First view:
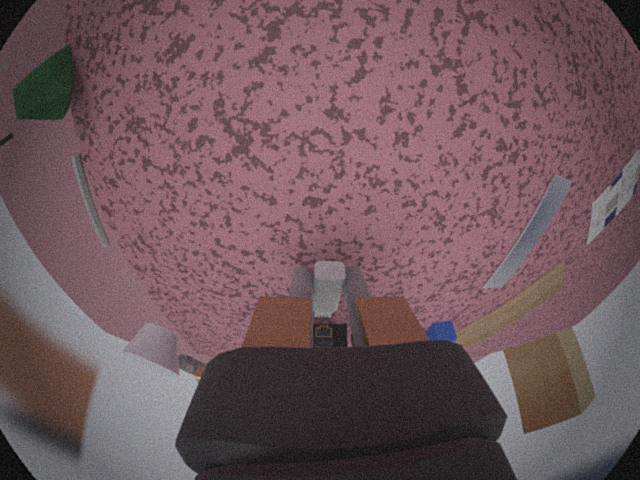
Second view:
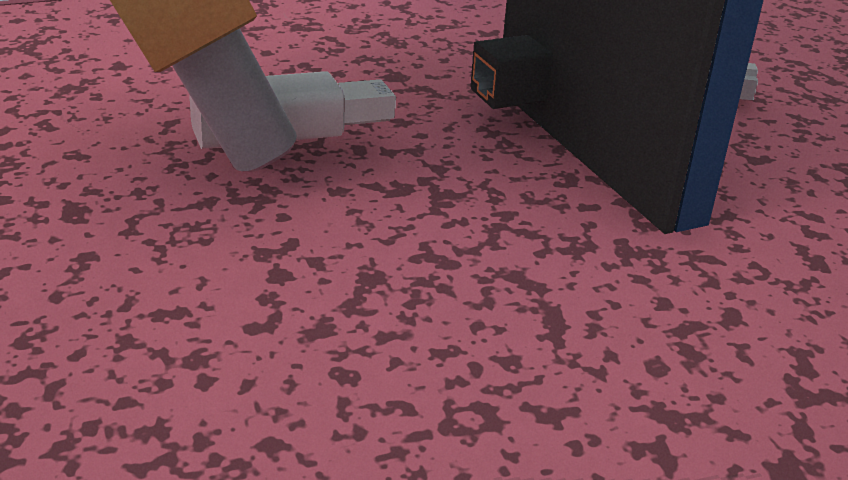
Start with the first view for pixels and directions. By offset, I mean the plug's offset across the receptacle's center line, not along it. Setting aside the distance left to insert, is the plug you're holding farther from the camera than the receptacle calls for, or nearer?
Farther
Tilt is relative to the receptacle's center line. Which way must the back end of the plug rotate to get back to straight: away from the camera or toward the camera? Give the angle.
Away from the camera, 2°
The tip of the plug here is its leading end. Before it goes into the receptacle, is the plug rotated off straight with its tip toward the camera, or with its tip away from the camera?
It's rotated with its tip away from the camera.
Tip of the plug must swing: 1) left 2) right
2
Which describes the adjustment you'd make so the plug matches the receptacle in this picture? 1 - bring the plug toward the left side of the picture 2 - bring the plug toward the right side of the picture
2
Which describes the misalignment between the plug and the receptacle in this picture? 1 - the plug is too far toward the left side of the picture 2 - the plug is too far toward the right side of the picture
1
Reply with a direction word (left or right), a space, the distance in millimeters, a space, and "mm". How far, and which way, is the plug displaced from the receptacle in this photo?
left 2.6 mm
